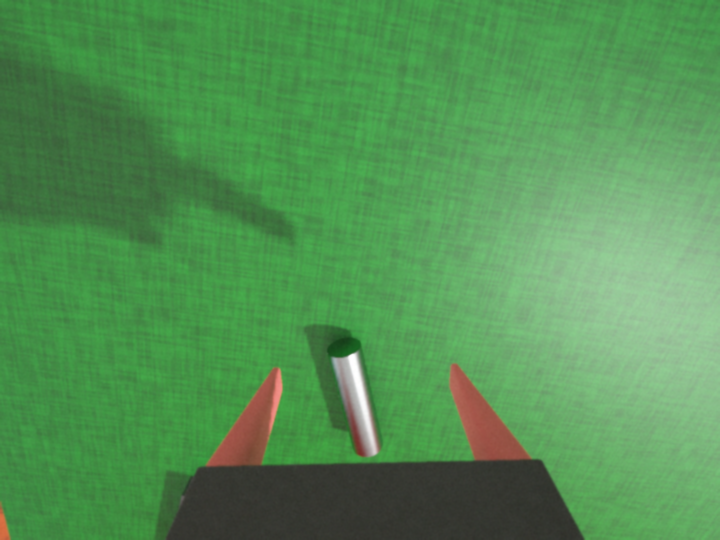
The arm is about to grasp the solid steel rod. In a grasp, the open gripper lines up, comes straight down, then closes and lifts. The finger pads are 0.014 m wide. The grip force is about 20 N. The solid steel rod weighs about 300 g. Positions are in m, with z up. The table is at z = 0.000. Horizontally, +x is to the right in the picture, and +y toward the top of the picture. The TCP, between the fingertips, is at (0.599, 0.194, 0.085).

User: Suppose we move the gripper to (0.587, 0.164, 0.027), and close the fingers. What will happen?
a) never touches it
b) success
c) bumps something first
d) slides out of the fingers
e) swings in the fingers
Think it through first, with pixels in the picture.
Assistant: Open fingertips: (281, 357) and (404, 355)
Their height above the table: 0.027 m
Way in: clear.
Between the pads: nothing. They close 0.003 m short of it.
Answer: a

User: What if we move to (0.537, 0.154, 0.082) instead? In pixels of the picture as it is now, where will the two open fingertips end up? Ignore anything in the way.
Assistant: (164, 440) and (318, 436)

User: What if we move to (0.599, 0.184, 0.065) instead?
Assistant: (289, 368) and (439, 365)

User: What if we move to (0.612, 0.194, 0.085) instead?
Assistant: (308, 378) and (477, 374)

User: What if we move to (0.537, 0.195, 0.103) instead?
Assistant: (122, 404) and (309, 400)

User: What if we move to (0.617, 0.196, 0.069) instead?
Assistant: (321, 354) and (477, 350)

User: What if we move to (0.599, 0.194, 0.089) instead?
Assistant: (279, 383) and (451, 379)

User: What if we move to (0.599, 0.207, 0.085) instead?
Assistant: (278, 355) and (452, 351)

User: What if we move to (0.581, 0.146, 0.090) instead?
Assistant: (250, 463) and (406, 459)
